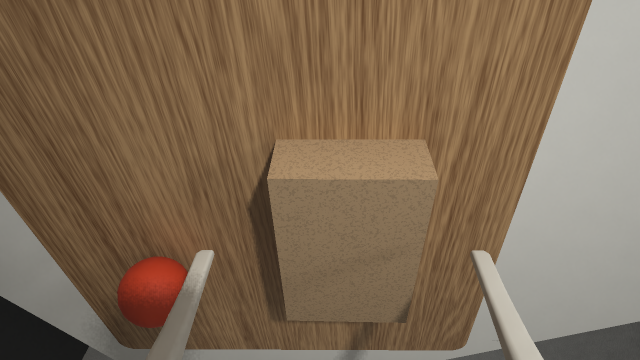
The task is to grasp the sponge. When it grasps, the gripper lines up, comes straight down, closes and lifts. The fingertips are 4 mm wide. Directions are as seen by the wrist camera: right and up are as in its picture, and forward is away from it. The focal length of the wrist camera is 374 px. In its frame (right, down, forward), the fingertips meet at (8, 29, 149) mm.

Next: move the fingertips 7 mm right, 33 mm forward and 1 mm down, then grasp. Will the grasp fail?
No.
